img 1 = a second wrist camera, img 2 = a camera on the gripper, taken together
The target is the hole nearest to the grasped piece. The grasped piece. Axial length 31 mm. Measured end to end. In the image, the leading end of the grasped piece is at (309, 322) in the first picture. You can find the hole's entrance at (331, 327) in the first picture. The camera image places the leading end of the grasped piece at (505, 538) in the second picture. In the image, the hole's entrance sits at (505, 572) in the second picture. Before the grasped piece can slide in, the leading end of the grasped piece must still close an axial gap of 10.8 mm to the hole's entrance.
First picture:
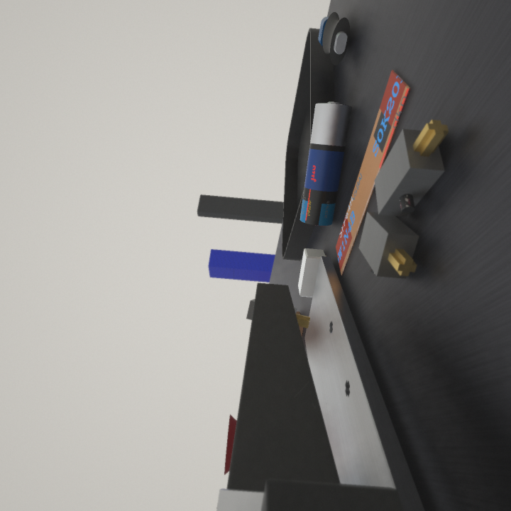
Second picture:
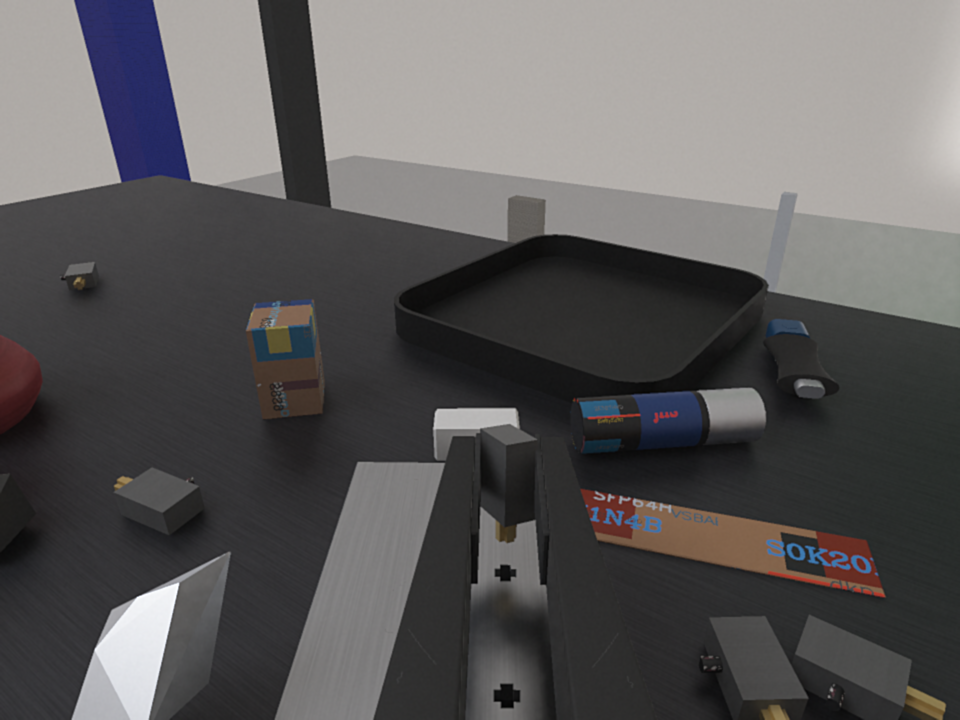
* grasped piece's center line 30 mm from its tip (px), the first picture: (252, 308)
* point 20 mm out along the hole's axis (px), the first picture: (291, 324)
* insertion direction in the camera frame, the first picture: [1.00, 0.09, 0.02]
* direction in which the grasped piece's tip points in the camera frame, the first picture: [0.96, 0.21, -0.21]
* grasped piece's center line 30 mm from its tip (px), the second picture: (508, 436)
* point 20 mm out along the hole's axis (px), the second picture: (506, 518)
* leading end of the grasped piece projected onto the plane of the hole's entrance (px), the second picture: (505, 567)
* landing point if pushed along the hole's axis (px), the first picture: (330, 324)

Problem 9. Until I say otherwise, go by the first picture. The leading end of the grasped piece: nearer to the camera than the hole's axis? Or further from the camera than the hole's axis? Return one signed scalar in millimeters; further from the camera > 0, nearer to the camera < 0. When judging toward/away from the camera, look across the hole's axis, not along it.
1.7

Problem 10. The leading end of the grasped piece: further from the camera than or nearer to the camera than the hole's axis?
further

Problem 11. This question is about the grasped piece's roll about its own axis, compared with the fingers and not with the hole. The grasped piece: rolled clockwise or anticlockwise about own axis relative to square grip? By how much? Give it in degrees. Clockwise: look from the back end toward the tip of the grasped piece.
anticlockwise, 29°

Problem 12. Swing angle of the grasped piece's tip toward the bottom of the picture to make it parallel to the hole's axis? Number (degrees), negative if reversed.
-10

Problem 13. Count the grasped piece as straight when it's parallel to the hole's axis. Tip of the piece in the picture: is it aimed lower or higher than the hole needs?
lower

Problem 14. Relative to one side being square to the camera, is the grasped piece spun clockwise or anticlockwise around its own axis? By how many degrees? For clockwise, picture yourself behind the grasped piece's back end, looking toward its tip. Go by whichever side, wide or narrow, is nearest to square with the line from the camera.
Can't tell exactly from this view: somewhere between 34° clockwise and 9° anticlockwise. A closer look or another angle would help.

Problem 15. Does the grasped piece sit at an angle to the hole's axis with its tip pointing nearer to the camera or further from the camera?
nearer

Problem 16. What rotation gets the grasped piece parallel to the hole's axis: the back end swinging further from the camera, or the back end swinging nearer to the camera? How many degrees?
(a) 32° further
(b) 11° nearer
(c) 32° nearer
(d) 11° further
b

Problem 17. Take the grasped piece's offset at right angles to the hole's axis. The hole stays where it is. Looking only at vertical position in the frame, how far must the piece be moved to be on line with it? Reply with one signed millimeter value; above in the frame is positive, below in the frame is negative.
-1.4 mm

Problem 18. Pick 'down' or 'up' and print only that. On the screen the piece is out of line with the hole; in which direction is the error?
up

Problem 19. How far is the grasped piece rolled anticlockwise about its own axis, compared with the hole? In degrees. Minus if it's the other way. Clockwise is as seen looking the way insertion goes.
29

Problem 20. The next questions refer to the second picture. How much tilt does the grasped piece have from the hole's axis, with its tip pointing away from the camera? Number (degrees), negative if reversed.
-15

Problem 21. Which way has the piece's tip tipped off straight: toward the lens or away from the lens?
Toward the lens, by 15°.
